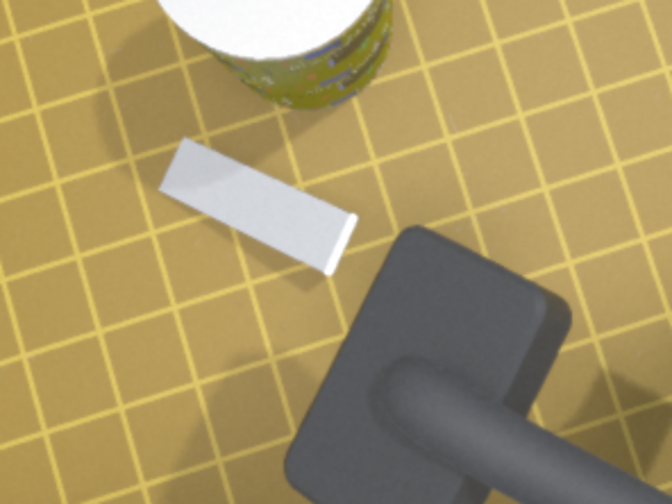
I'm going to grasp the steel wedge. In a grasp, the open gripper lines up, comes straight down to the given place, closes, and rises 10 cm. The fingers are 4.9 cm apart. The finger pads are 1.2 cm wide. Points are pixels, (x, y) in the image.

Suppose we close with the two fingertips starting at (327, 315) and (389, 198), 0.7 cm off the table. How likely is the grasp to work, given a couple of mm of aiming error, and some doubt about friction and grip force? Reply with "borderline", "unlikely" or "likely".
likely
